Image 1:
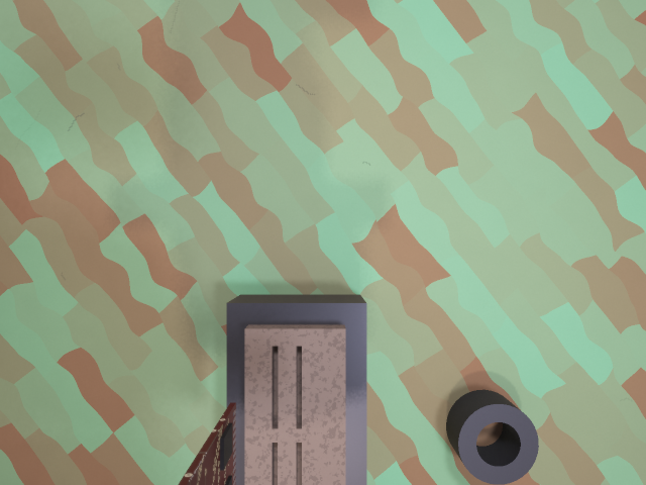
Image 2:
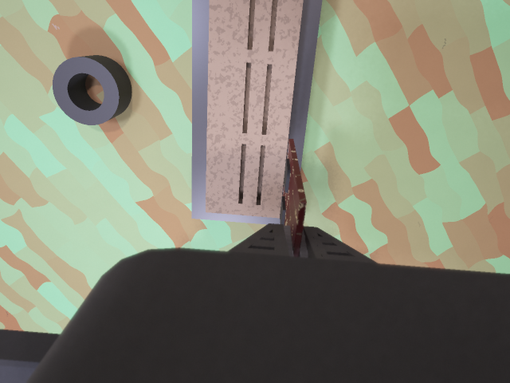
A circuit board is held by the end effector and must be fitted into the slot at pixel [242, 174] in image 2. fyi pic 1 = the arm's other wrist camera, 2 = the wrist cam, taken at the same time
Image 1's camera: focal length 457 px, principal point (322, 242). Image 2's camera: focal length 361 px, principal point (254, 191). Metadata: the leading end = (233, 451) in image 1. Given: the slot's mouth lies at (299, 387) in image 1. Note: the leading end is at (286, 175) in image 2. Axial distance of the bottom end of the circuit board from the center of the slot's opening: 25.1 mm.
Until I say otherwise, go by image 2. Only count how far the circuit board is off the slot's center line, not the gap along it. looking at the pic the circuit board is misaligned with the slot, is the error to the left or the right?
to the right
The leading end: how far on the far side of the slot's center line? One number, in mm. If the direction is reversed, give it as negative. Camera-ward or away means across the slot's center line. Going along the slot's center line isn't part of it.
-10
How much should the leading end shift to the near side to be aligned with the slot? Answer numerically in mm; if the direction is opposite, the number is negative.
-10
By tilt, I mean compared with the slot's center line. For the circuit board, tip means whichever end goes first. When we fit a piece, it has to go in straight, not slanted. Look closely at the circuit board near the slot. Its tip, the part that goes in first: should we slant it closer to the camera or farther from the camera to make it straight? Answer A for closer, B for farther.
B
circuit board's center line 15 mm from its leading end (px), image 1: (221, 476)
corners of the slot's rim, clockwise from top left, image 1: (296, 346), (301, 346), (301, 429), (296, 429)
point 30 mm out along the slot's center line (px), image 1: (293, 420)
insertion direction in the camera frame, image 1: [0.00, 0.01, 1.00]
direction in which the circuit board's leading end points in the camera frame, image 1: [0.00, 0.03, 1.00]
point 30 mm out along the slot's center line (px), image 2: (236, 203)
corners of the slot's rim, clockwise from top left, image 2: (241, 143), (246, 144), (242, 203), (238, 203)
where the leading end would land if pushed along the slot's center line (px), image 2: (284, 155)
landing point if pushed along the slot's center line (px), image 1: (247, 418)
